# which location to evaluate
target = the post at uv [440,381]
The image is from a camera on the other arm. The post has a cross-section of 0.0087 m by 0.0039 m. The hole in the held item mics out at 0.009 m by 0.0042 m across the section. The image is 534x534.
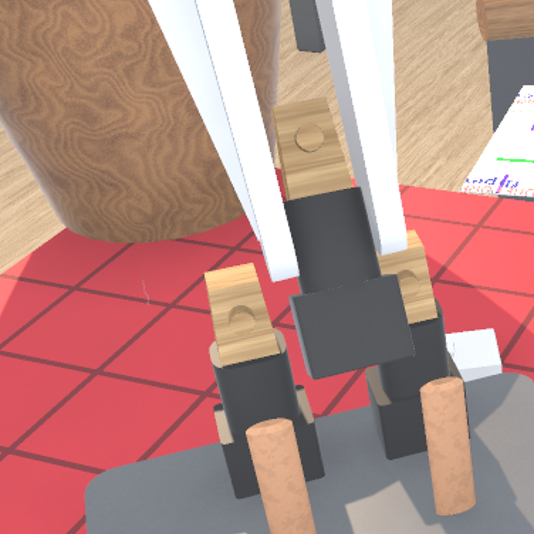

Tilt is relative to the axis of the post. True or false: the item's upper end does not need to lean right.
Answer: false

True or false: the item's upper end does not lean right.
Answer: true

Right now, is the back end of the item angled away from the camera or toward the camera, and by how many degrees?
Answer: Away from the camera, 28.6 degrees

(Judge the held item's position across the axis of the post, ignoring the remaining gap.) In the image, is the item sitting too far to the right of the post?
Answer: No

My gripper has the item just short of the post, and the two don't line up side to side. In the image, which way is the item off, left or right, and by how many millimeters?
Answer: Left, 15 mm

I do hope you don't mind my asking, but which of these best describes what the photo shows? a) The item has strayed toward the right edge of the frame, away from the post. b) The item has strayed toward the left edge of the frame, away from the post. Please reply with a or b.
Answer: b
